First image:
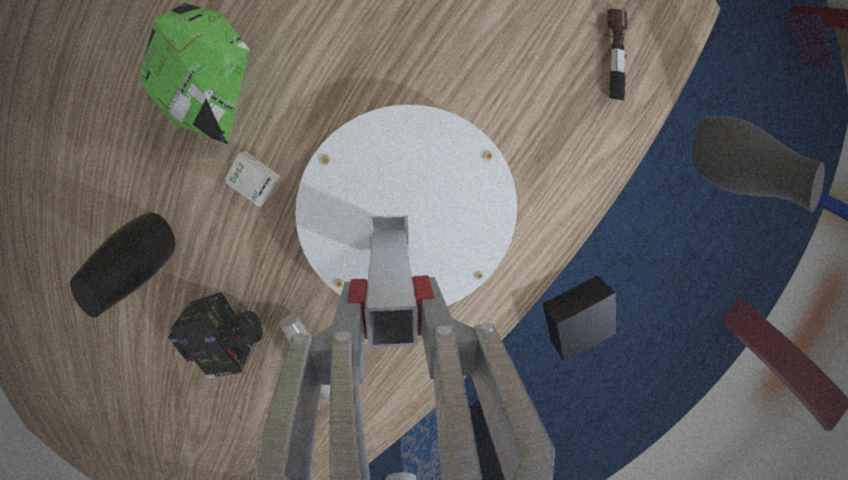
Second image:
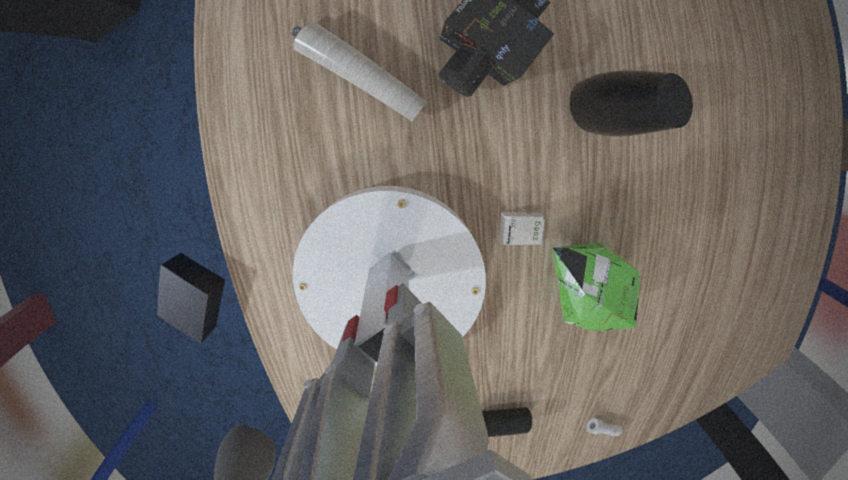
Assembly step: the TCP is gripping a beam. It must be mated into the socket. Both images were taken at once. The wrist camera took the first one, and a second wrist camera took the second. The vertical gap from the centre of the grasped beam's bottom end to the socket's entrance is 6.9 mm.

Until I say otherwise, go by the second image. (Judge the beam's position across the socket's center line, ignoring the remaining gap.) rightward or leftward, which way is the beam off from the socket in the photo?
leftward

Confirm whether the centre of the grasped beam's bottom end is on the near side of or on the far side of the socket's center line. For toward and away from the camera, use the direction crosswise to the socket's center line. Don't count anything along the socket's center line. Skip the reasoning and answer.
near side

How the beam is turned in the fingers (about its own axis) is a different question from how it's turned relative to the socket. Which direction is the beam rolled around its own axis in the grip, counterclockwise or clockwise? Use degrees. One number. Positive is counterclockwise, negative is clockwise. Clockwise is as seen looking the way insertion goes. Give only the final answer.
0
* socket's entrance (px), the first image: (388, 234)
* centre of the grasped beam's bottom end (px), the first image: (389, 245)
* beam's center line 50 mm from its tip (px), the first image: (390, 286)
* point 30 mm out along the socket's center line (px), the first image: (390, 255)
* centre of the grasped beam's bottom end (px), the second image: (388, 271)
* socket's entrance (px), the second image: (394, 272)
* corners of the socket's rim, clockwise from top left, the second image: (372, 270), (395, 252), (415, 273), (392, 290)
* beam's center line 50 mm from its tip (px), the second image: (385, 310)
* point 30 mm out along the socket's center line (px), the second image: (391, 291)
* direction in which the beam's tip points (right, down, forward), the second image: [-0.07, -0.34, 0.94]
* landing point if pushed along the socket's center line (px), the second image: (389, 267)
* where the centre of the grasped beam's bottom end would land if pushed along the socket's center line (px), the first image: (389, 241)

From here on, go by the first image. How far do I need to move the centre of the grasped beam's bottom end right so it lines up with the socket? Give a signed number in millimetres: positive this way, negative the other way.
-0.1

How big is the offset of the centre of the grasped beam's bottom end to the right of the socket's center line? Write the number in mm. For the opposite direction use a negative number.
0.1
